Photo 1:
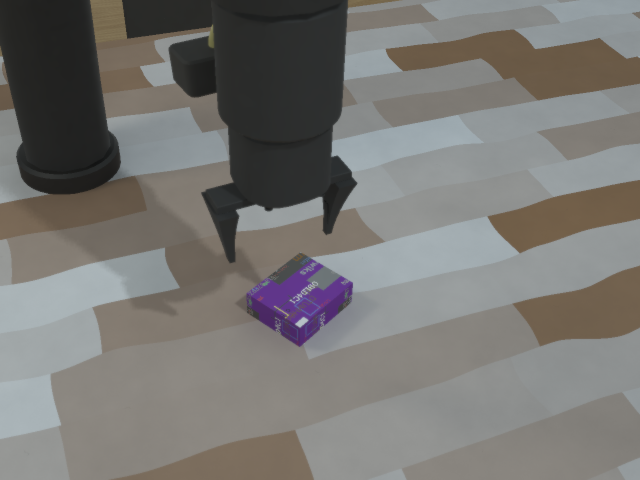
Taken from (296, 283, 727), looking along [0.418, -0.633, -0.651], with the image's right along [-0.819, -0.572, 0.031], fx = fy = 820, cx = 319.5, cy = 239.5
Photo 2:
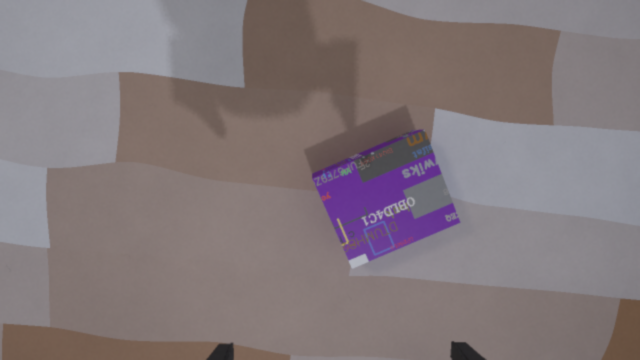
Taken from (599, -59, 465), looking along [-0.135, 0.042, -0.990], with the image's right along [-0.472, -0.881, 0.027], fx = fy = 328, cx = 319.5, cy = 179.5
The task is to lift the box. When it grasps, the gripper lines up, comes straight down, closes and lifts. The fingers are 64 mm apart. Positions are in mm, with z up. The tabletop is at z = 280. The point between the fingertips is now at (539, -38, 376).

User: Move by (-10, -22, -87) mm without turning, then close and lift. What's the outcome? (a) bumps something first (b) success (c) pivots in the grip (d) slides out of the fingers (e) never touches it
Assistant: d

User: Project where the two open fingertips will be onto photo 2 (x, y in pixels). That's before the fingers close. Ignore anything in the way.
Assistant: (313, 244) and (427, 244)

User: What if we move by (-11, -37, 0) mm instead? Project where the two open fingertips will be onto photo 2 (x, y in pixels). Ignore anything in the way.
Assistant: (364, 323) and (578, 322)

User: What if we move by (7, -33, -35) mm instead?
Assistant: (317, 239) and (479, 239)

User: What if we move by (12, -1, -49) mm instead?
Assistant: (247, 254) and (394, 254)

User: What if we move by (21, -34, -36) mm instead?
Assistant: (305, 207) and (468, 208)
